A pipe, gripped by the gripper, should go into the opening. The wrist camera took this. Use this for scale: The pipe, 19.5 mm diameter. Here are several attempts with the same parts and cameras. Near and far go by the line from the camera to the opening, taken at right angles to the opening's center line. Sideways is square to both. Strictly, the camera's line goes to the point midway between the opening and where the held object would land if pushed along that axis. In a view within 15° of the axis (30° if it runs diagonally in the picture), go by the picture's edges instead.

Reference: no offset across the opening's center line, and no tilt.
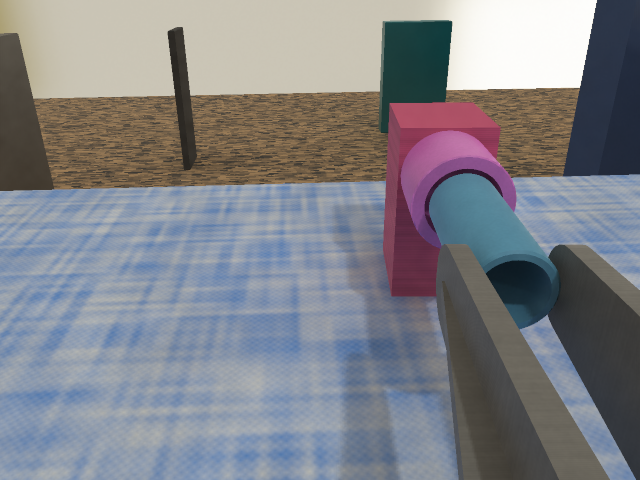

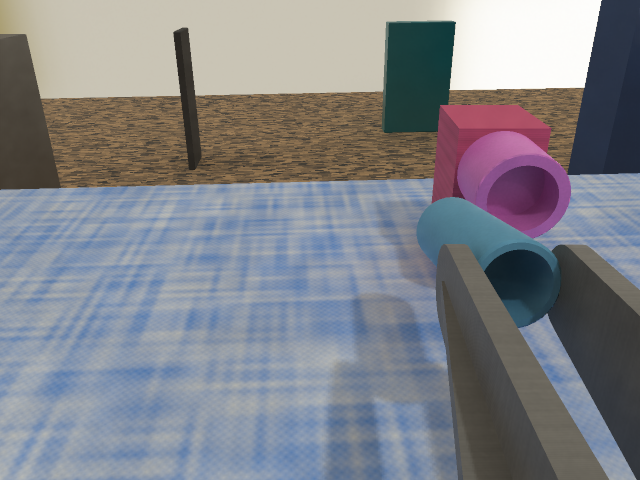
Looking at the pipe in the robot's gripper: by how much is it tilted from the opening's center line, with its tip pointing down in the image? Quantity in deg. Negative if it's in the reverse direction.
11.1

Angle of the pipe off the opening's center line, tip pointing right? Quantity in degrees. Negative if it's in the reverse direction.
-4.6

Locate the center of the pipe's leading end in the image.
(450,230)

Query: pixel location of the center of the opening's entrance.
(522,199)

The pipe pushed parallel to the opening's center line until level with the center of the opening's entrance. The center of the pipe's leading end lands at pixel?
(439,207)

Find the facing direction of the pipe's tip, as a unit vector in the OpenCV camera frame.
[-0.05, -0.25, 0.97]

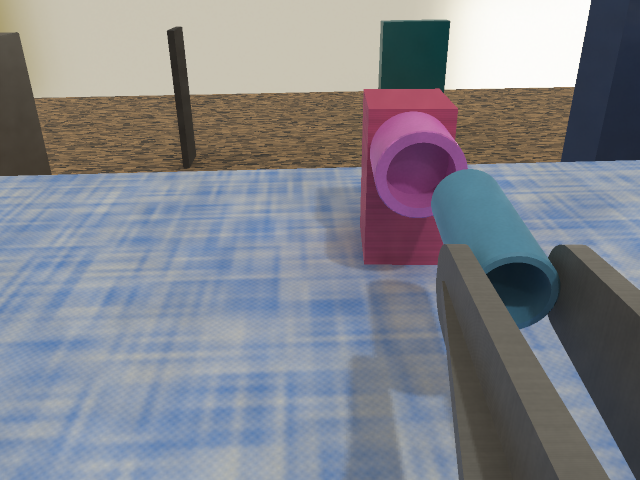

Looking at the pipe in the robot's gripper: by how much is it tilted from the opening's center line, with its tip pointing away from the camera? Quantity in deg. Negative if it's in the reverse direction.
-1.5

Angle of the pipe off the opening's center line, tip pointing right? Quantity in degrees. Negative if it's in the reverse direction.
1.7

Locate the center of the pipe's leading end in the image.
(466,201)

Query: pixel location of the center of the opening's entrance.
(421,176)

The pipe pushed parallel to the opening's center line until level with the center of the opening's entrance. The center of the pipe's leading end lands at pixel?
(450,175)

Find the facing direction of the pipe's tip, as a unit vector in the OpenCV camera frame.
[0.04, -0.46, 0.89]

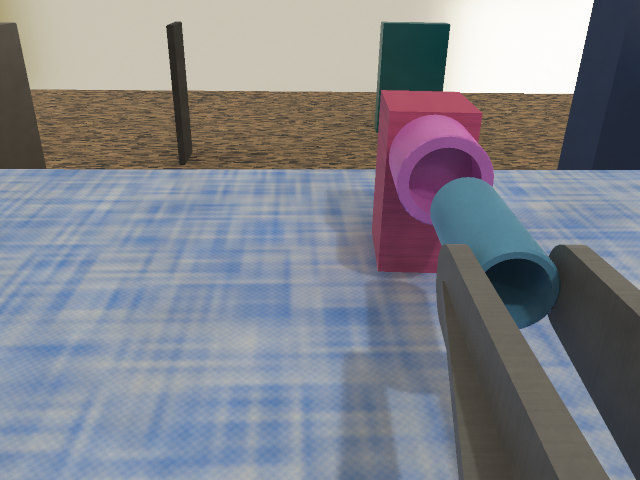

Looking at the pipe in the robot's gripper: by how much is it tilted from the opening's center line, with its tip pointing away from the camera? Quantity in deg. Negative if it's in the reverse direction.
1.9

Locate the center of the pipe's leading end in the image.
(464,210)

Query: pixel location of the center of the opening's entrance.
(445,182)

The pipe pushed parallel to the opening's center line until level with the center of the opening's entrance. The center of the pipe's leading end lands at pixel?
(454,191)

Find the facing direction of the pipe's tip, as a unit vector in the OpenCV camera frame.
[0.04, -0.40, 0.92]

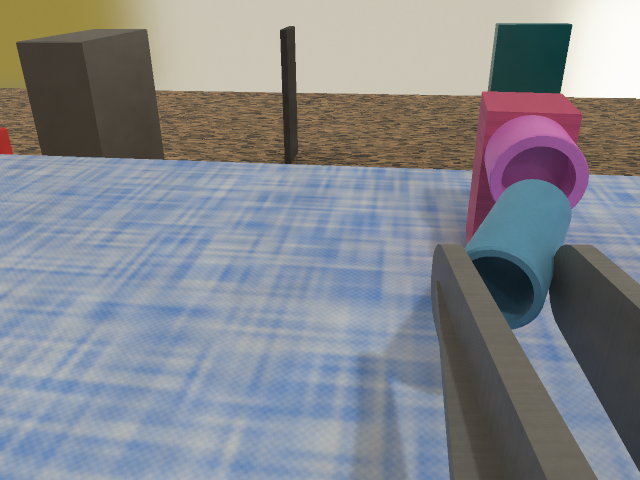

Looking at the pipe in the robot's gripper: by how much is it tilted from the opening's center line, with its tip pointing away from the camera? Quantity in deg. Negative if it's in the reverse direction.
8.1

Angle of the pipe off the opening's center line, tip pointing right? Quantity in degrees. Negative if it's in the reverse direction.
14.5

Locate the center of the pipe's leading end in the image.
(532,213)

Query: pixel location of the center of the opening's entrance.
(538,180)

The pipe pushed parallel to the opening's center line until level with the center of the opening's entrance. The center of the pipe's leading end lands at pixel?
(521,180)

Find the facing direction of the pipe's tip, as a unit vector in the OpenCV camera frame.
[0.49, -0.37, 0.79]
